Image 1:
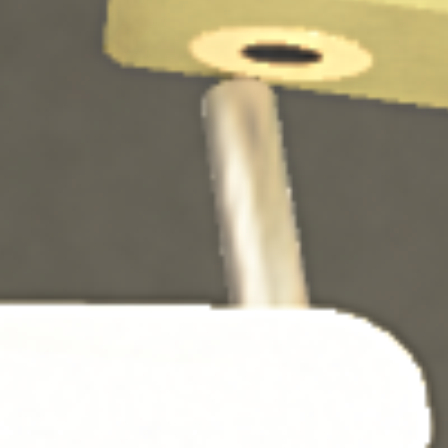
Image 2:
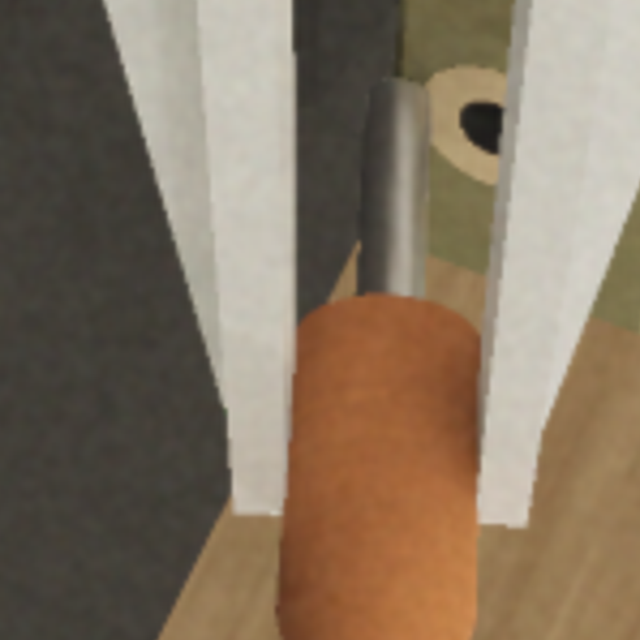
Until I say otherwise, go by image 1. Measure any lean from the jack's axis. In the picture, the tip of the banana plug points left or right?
left
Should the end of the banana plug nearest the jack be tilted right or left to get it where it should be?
right
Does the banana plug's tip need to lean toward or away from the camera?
It needs to lean toward the camera.
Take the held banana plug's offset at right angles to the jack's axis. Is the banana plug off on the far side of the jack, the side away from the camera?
Yes
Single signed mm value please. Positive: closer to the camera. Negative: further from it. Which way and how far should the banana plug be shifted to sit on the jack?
5.6
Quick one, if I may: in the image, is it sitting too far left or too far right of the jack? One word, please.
left
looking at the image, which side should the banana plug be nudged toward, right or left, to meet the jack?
right
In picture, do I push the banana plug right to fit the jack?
Yes
